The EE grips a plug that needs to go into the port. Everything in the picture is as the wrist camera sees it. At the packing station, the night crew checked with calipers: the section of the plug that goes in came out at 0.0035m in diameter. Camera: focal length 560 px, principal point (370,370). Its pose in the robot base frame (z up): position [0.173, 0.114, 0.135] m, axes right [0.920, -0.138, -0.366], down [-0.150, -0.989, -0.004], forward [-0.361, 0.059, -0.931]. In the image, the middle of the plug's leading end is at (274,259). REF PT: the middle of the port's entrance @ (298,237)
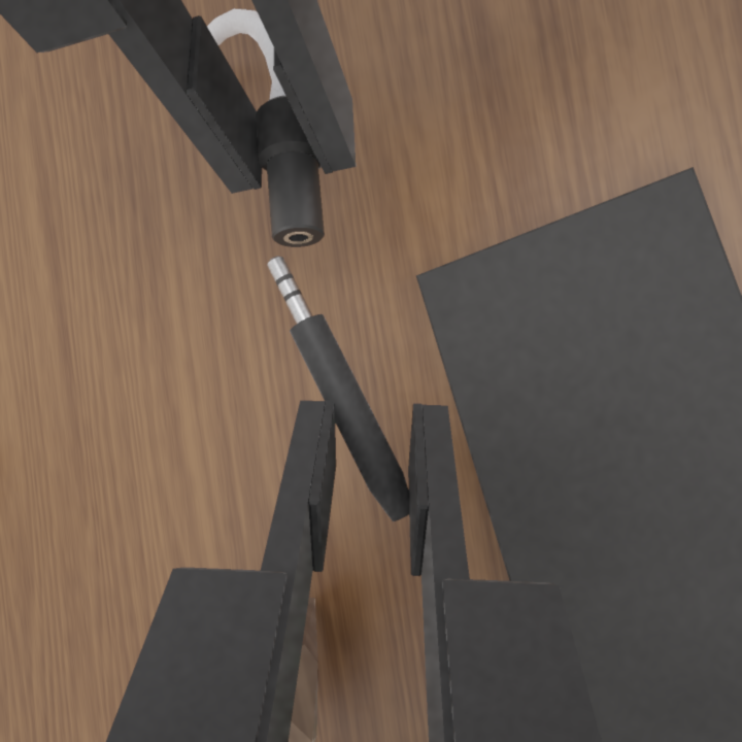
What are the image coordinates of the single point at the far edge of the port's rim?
(298,241)
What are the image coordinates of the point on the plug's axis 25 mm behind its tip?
(332,374)
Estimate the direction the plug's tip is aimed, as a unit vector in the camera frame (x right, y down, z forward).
[-0.45, -0.89, 0.09]
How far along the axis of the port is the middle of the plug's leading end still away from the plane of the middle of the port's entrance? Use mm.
3.7 mm
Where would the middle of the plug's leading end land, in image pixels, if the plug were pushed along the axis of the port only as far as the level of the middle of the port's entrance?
(272,241)
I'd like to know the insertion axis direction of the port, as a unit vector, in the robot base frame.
[0.00, 0.99, -0.11]
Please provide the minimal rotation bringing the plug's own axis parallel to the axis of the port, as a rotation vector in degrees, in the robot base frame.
[-11, -2, -18]
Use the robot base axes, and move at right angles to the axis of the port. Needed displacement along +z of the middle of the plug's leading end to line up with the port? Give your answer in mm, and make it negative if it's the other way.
-1.4
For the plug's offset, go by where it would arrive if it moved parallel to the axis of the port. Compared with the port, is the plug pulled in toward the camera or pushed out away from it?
Pushed out
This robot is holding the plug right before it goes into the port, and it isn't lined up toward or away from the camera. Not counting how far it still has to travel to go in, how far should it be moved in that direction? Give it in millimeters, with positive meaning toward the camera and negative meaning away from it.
+1.1 mm
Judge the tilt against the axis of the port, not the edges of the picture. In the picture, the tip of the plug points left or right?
left
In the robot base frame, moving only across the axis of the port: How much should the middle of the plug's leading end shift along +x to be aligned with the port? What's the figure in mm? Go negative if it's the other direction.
4.8
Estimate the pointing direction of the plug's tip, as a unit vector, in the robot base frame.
[-0.32, 0.94, 0.09]
